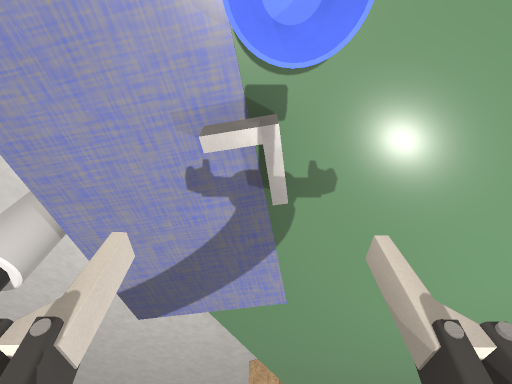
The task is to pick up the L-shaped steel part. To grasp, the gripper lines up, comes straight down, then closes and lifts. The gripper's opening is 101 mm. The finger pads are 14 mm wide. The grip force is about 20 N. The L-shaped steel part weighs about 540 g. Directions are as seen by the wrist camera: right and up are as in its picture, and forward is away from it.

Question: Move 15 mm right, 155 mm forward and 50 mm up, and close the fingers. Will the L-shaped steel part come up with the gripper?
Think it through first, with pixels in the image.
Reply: Open fingertips: (219, 165) and (316, 167)
Their height above the table: 14 mm
Way in: clear.
The fingers overlap it by 15 mm from their tips.
Width at the pads: 17 mm
Once gripped, the pads press on it head-on.
Weight: about 540 g
Center of mass: (258, 151), 24 mm horizontally from the middle of where it's gripped
The pads can hold that.
Answer: Yes.
